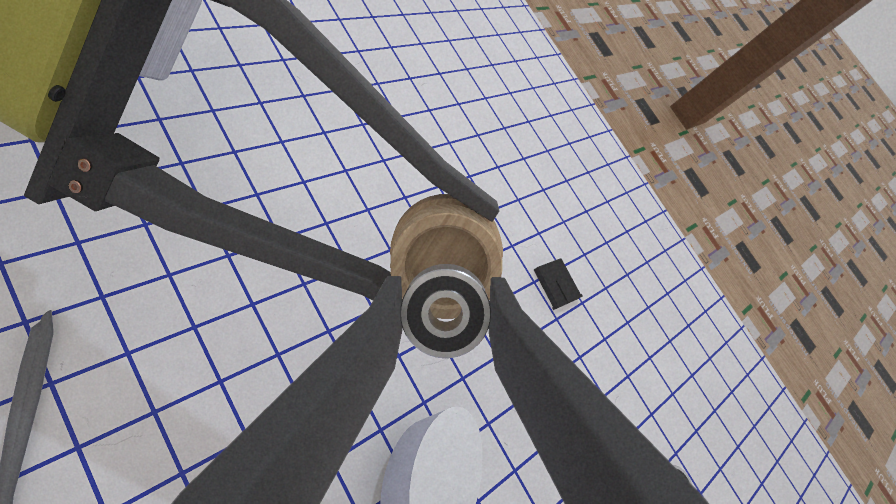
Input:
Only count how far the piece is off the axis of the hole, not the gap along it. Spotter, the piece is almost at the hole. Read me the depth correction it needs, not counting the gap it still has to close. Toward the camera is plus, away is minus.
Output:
+8.4 mm

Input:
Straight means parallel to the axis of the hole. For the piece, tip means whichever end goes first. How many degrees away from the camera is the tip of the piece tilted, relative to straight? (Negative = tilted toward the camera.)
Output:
12°
